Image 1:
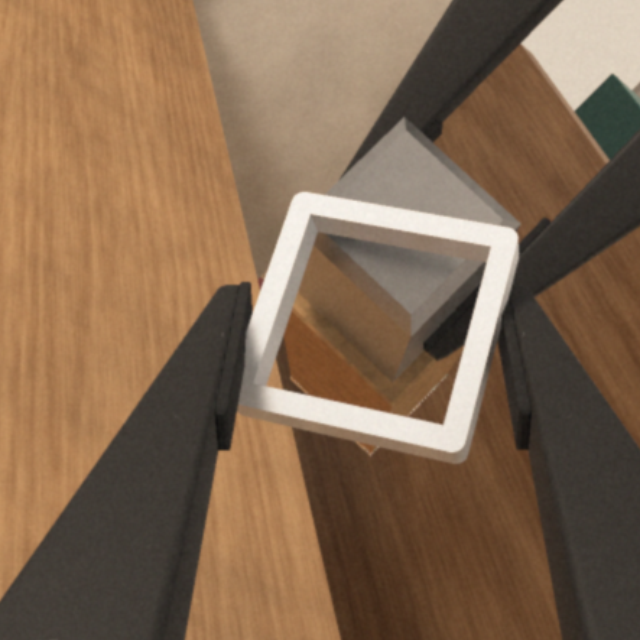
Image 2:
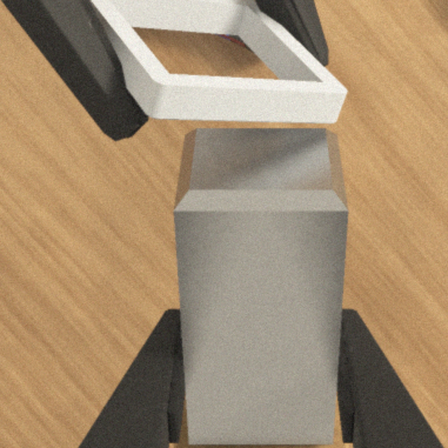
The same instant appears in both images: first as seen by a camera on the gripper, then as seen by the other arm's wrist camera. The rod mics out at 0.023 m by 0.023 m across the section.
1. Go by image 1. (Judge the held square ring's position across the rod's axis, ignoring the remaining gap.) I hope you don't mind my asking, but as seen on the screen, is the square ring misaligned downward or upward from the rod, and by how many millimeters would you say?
Downward, 17.1 mm
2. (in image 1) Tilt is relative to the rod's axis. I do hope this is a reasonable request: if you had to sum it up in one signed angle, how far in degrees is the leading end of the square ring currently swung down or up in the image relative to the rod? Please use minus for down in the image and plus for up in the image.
-12°
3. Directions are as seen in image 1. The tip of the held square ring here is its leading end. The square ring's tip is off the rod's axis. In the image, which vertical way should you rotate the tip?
Up
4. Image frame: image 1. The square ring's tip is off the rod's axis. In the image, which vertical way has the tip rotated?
Down
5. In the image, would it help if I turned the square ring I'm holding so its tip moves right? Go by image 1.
No
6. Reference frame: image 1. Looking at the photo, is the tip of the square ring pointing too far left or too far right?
It's pointing too far right.
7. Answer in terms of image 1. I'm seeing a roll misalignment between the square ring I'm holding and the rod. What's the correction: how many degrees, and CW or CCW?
29° CW
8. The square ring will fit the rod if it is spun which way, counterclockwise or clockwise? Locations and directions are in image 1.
clockwise
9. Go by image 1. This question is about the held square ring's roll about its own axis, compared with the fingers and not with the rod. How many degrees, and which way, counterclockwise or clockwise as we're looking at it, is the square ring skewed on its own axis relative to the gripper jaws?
16 degrees clockwise
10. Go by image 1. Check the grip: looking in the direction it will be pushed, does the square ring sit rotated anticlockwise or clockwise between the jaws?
It sits rotated clockwise between the jaws.
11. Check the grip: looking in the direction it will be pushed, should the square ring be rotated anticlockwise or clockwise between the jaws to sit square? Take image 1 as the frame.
It should be rotated anticlockwise between the jaws.
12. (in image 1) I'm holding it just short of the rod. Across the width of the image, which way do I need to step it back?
To the right.
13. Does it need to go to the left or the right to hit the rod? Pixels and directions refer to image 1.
right
